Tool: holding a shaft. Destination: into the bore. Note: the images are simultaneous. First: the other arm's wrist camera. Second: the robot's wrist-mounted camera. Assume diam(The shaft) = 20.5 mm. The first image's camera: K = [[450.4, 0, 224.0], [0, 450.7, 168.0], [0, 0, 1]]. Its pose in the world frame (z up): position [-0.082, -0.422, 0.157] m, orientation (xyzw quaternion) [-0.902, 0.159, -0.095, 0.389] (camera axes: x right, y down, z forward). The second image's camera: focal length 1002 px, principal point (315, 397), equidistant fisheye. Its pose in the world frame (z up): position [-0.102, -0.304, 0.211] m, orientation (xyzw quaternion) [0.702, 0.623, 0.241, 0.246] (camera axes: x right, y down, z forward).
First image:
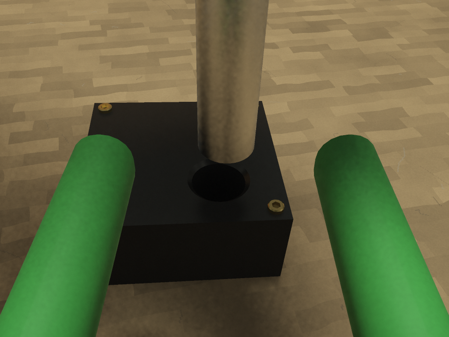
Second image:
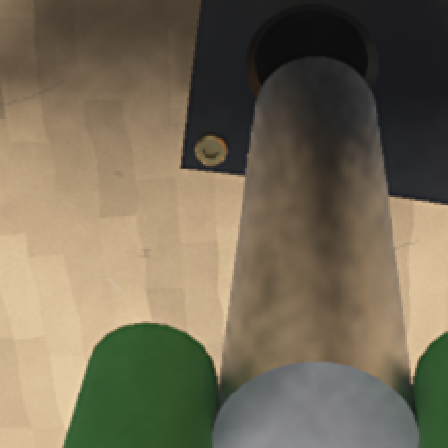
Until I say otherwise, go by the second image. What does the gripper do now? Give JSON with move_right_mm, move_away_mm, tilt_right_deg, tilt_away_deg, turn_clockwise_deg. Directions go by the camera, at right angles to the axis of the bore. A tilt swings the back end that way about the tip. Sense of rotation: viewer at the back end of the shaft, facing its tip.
{"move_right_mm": 0.1, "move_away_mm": -2.1, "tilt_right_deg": 2, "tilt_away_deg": 2, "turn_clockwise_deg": 0}
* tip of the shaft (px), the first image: (226, 143)
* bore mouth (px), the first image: (218, 178)
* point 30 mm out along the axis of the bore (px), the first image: (222, 115)
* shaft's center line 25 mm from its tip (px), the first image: (228, 86)
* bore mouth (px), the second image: (312, 65)
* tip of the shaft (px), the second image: (315, 113)
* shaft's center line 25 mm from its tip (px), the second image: (315, 176)
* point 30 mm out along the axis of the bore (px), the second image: (317, 133)
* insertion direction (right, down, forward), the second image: [-0.03, -0.65, 0.76]
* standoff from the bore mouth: 17.2 mm
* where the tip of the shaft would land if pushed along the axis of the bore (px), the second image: (312, 76)
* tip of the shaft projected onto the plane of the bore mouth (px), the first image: (223, 177)
